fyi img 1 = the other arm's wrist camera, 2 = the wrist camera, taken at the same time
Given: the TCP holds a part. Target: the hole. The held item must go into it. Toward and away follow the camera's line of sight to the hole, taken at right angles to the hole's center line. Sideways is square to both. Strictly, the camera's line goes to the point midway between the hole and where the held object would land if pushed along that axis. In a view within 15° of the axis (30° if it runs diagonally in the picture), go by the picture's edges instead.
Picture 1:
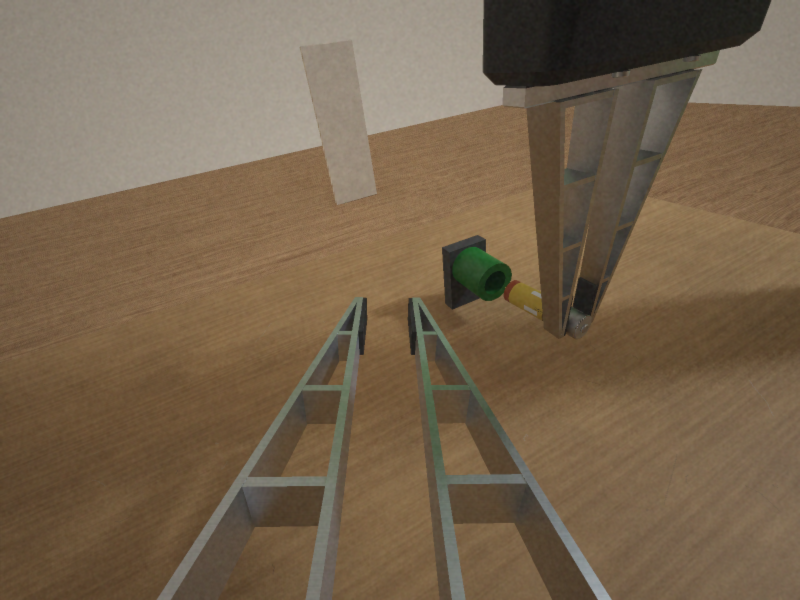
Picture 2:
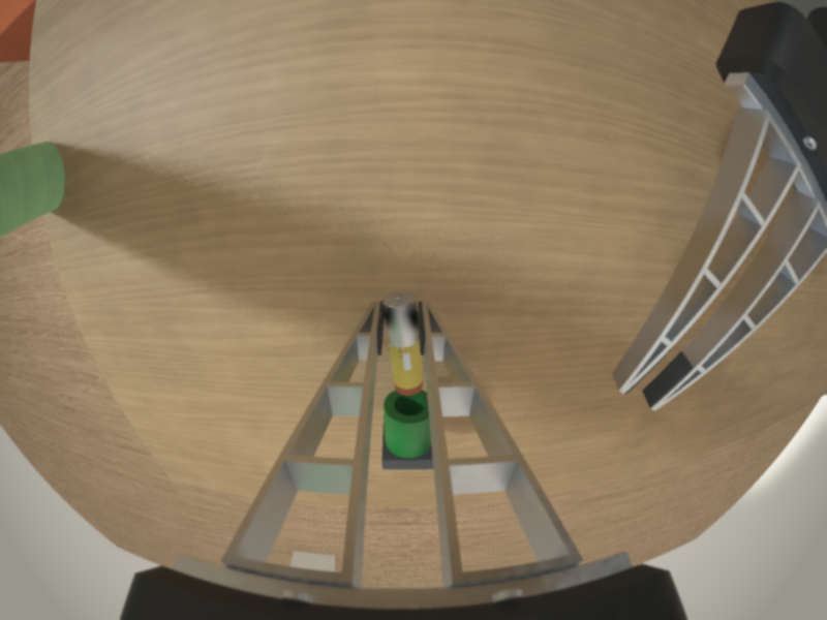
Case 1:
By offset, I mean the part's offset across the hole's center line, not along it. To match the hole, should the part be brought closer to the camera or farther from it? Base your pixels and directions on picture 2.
Farther
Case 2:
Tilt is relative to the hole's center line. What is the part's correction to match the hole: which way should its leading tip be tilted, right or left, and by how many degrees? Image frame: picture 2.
Left, 6 degrees
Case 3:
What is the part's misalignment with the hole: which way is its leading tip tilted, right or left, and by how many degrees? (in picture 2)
Right, 6 degrees
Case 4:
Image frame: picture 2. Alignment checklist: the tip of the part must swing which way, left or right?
left
